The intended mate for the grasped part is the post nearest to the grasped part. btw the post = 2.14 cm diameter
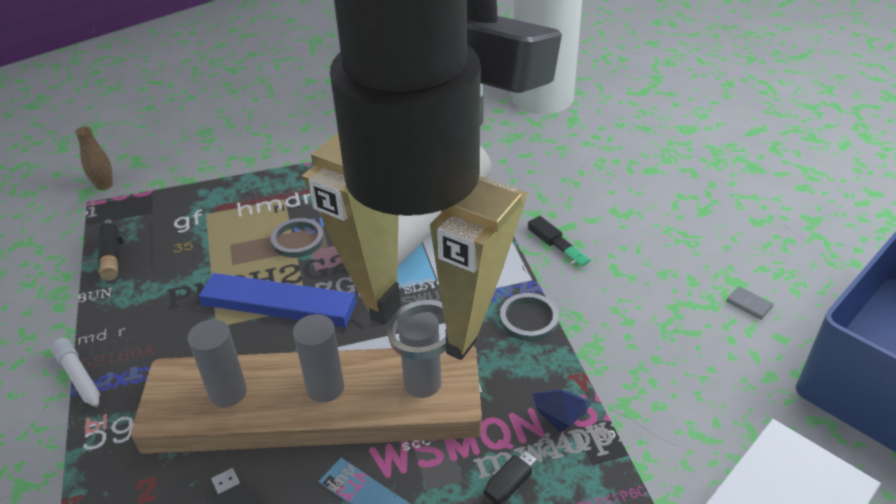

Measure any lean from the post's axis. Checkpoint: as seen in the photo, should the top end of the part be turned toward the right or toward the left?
right
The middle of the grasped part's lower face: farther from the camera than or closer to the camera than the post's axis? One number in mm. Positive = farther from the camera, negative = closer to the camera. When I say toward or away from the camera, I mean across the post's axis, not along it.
-12
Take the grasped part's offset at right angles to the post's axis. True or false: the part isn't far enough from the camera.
True
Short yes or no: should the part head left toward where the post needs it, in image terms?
Yes
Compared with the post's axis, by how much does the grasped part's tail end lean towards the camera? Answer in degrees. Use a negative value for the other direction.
-3
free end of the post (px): (418, 324)
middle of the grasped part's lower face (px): (424, 333)
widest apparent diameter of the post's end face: 41 px
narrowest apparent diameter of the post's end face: 30 px
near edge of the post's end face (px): (419, 339)
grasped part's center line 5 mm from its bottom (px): (422, 326)
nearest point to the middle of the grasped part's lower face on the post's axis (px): (417, 315)
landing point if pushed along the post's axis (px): (424, 341)
